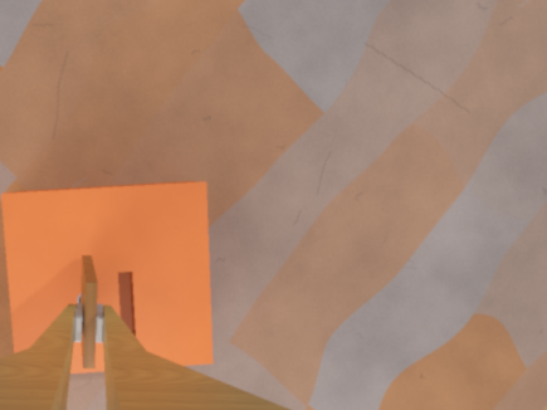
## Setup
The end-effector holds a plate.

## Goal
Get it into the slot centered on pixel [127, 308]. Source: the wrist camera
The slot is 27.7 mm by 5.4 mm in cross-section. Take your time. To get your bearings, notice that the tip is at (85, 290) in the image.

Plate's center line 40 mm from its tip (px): (89, 322)
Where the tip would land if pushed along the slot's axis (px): (85, 287)
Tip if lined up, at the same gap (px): (127, 310)

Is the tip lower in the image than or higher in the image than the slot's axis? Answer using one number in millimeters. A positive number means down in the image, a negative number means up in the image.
-7.9

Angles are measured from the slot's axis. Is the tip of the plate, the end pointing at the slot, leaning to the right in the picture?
No
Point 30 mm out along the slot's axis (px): (133, 329)

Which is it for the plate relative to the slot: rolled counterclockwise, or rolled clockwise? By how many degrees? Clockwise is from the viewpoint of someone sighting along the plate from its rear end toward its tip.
Clockwise, 5 degrees

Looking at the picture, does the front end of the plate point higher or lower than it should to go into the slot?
higher

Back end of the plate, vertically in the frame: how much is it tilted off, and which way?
2°, down
